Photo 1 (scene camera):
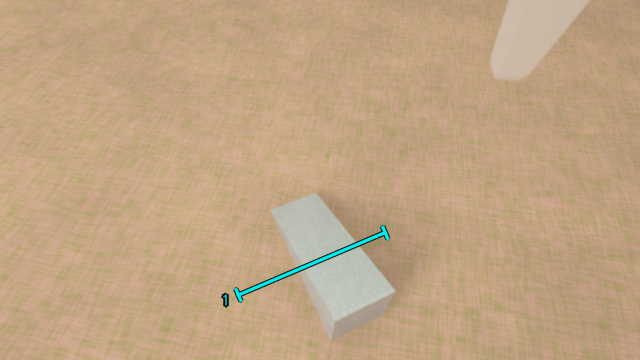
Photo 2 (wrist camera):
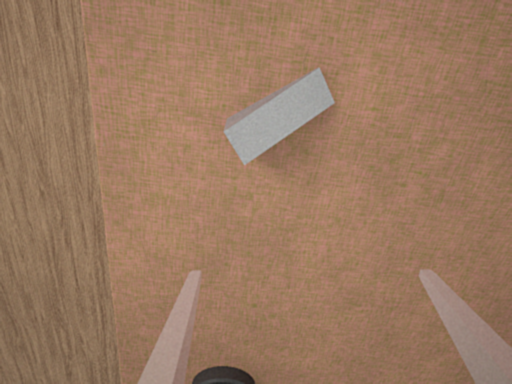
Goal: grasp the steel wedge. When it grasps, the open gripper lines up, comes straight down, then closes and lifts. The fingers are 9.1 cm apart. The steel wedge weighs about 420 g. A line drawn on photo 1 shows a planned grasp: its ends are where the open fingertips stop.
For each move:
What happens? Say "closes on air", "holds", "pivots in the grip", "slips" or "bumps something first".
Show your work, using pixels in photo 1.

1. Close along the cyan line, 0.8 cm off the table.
Open fingertips: (238, 294) and (385, 232)
Way in: clear.
The fingers overlap it by 1.4 cm from their tips.
Width at the pads: 3.1 cm
Once gripped, the pads press on it head-on.
Weight: about 420 g
Center of mass: (332, 268), 0.9 cm horizontally from the middle of where it's gripped
The pads can hold that.
Answer: holds
